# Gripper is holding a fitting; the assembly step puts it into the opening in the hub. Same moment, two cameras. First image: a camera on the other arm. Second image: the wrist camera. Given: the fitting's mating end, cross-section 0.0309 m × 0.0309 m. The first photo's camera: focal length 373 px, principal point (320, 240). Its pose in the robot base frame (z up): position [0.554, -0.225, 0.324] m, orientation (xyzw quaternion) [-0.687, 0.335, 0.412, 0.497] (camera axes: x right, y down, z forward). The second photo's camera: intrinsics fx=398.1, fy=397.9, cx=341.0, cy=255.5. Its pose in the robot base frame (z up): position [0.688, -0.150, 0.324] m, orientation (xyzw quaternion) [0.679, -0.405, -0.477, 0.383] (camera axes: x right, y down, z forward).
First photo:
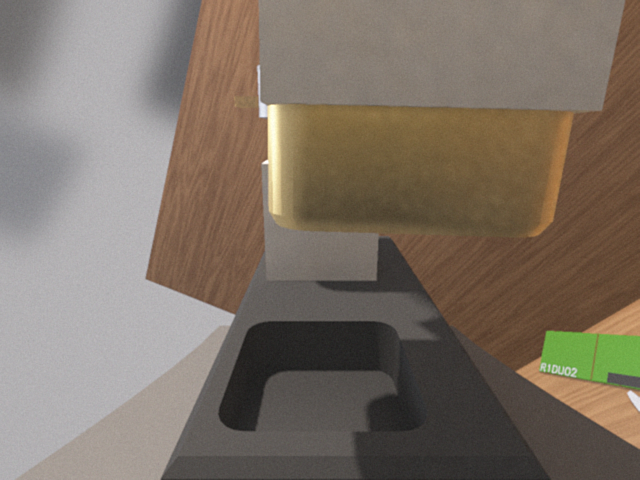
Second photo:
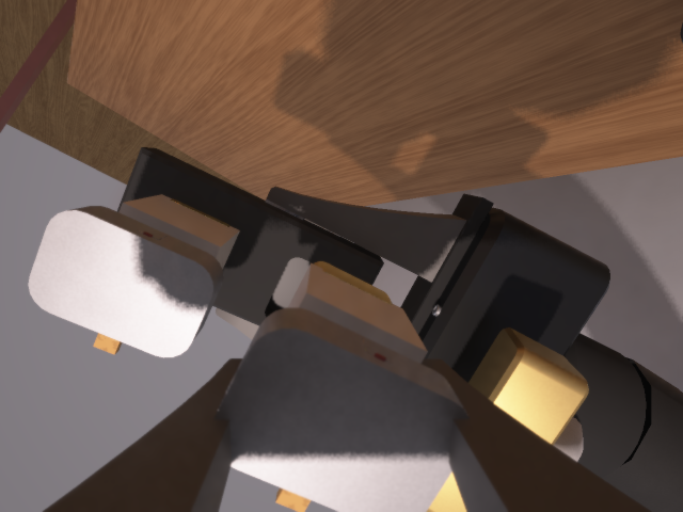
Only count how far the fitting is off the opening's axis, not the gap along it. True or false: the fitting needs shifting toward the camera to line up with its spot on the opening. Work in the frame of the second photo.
False
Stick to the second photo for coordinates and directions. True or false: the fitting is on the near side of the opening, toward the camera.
True
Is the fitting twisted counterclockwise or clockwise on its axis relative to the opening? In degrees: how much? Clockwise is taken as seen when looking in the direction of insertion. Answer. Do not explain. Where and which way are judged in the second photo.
clockwise, 1 degree
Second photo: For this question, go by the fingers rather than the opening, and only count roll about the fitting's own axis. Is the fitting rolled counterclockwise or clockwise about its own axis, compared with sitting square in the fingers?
clockwise
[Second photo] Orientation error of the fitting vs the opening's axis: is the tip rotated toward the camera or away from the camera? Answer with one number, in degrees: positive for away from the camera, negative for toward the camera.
2
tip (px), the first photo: (390, 208)
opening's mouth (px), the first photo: (322, 363)
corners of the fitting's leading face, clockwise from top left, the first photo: (295, 191), (459, 195), (556, 238), (270, 230)
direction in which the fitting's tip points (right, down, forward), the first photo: [-0.03, 0.96, 0.26]
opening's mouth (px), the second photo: (309, 301)
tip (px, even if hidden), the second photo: (334, 313)
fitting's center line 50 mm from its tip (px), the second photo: (339, 388)
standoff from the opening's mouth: 29 mm
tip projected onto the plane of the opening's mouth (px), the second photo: (332, 287)
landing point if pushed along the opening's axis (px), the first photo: (380, 385)
